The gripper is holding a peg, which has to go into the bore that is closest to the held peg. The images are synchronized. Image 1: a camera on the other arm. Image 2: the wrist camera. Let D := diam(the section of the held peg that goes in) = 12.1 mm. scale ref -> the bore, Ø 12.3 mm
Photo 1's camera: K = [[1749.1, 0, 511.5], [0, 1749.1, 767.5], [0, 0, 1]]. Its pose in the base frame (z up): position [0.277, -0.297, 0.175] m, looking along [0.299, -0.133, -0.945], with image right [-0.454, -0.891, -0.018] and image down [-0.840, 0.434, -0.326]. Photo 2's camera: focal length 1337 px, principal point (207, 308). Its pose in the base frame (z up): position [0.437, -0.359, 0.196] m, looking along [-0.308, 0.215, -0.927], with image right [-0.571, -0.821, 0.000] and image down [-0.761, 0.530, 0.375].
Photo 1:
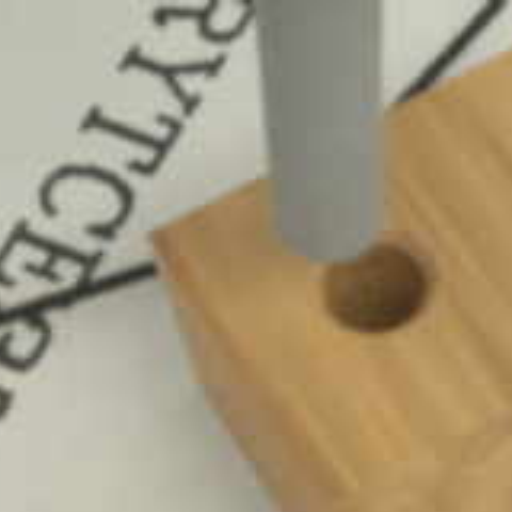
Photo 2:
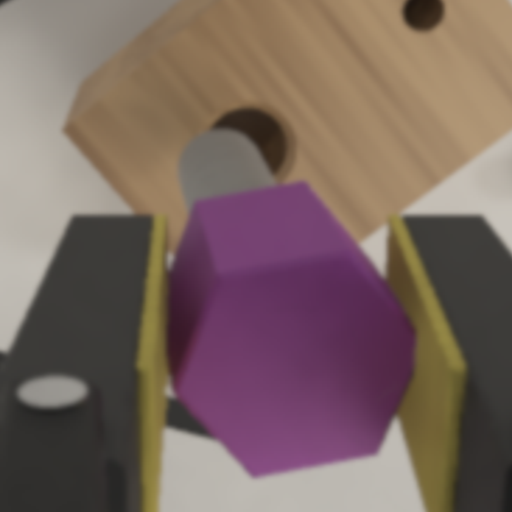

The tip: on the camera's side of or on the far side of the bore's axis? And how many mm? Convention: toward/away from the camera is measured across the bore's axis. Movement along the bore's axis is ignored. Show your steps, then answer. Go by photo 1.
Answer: Photo 1: tip at (327, 224), bore at (372, 280)
Photo 2: tip at (219, 168), bore at (246, 149)
Let g be the gap along the axis, d the offset away from photo 1's camera, and s the offset to the right in photo 1
s ≈ -4.0 mm
In photo 1 it looks 6.5 mm out along the axis: 0.57 g + 0.82 d + 0.01 s = 6.5
In photo 2 it looks 2.3 mm out along the axis: 0.26 g - 0.94 d - 0.19 s = 2.3
Solving: g = 9.9 mm, d = 1.1 mm
Final answer: far side, 1.1 mm

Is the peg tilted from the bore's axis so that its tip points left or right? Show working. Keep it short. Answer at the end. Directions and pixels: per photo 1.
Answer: Tip at (327, 224)
30 mm back along its center line: (318, 17)
If it were straight, that would be at (289, 25)
The difference has a component of 30.6 px right
At about 10.69 px/mm, that's 30.6 / 10.69 = 2.9 mm
Its back end leans asin(2.9 / 30) = 6° that way, so its tip points left
Final answer: left

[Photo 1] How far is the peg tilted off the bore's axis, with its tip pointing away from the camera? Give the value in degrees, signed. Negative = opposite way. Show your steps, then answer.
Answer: If it were straight, the peg would be seen about 37° from end-on
It's seen about 38° from end-on
Its back end leans 38 - 37 = 1° away from the camera, so its tip points towards the camera
Final answer: -1
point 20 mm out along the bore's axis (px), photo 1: (354, 167)
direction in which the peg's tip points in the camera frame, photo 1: [-0.07, 0.36, 0.93]
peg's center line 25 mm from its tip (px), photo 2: (238, 215)
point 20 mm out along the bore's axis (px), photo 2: (250, 189)
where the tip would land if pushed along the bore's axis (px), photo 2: (218, 150)
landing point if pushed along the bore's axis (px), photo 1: (337, 277)
